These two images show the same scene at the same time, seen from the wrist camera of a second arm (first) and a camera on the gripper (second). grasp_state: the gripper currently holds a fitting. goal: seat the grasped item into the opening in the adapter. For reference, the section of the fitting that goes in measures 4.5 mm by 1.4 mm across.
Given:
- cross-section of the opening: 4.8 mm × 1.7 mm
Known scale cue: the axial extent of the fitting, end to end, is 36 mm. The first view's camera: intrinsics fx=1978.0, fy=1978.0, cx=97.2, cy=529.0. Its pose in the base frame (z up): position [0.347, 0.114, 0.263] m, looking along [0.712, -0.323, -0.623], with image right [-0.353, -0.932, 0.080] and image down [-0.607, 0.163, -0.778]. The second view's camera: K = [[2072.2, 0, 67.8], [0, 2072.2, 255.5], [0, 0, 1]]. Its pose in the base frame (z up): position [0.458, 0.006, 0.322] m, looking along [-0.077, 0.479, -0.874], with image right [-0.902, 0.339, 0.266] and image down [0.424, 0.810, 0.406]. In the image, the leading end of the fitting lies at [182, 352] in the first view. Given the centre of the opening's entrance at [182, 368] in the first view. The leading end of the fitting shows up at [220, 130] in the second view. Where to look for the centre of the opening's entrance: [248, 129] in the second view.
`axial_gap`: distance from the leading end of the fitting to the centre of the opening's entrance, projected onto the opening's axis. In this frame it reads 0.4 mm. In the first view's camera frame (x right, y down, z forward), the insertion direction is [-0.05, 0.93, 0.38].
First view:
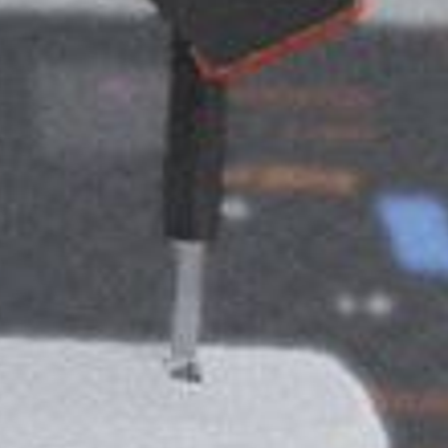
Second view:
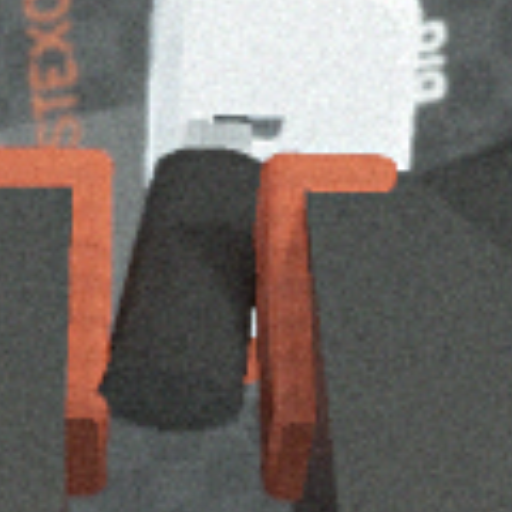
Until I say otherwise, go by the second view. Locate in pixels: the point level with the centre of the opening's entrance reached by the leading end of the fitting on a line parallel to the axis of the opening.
[219, 128]

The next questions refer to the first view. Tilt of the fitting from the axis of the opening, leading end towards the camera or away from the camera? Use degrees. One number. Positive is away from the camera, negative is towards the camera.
-7

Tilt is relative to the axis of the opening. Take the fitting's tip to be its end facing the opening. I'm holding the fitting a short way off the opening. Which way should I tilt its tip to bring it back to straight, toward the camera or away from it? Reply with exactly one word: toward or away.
away

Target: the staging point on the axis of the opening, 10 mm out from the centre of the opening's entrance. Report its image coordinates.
[193, 199]

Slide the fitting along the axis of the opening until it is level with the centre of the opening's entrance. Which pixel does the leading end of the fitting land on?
[182, 358]

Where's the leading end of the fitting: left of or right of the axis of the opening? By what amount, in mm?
0 mm

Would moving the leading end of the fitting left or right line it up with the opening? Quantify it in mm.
0 mm

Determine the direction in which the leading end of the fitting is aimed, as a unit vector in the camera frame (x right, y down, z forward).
[-0.05, 0.96, 0.26]

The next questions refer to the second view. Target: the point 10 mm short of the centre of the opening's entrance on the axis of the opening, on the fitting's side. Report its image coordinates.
[258, 191]

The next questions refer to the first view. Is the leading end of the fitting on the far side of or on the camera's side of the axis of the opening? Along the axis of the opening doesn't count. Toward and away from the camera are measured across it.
far side

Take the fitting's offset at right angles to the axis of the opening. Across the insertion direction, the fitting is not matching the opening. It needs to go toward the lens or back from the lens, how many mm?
Toward the lens, 2 mm.

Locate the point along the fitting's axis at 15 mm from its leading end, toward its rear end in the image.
[198, 93]

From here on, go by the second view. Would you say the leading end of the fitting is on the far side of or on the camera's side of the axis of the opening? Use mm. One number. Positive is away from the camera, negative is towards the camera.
0

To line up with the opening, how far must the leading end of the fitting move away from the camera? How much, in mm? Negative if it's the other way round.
0
